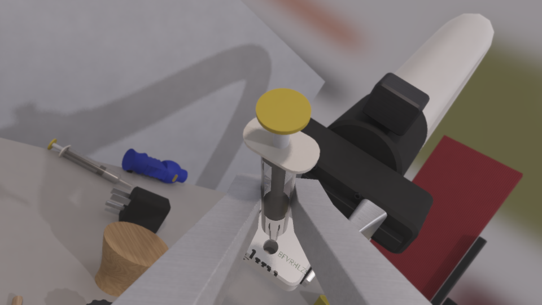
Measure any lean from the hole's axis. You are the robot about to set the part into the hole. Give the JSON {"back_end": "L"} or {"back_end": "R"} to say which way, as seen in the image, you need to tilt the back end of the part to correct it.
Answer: {"back_end": "R"}

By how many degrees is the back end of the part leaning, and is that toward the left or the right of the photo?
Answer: 3°, toward the left.

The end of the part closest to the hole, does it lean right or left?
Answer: It leans right.
